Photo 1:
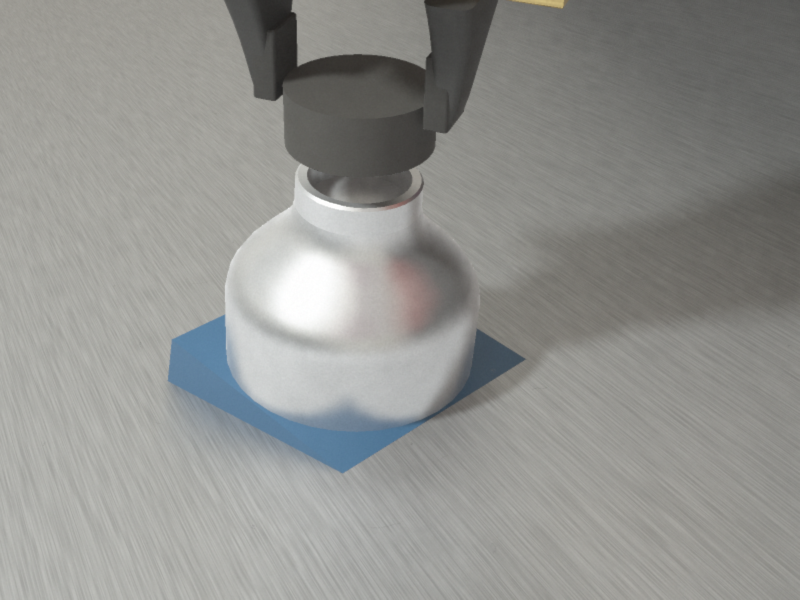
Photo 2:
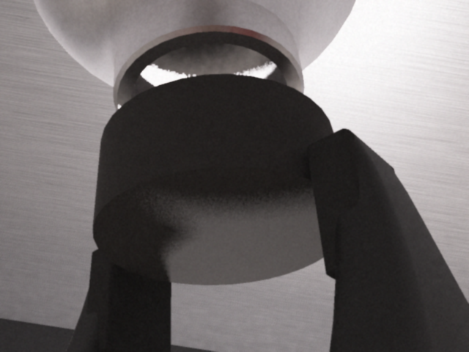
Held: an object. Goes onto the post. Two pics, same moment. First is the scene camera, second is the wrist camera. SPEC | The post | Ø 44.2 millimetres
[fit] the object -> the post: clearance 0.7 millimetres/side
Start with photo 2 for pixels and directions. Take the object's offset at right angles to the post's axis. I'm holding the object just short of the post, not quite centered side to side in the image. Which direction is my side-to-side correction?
Leftward.
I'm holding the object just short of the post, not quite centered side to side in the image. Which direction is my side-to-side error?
Rightward.
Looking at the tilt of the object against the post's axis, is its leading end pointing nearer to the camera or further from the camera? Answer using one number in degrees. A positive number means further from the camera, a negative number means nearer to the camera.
-1
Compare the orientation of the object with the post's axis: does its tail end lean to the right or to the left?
Left
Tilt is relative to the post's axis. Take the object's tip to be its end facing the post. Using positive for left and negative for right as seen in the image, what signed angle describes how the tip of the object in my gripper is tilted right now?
-2°
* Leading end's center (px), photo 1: [360, 141]
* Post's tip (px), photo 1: [359, 176]
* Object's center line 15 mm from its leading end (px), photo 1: [360, 100]
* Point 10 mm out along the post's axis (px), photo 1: [361, 150]
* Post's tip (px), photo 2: [210, 102]
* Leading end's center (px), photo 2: [218, 152]
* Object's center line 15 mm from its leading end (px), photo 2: [221, 212]
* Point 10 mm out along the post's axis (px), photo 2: [213, 136]
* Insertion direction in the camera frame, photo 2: [-0.09, -0.82, 0.56]
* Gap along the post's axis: 13.8 mm
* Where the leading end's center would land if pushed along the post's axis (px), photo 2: [214, 105]
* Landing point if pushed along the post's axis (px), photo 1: [358, 177]
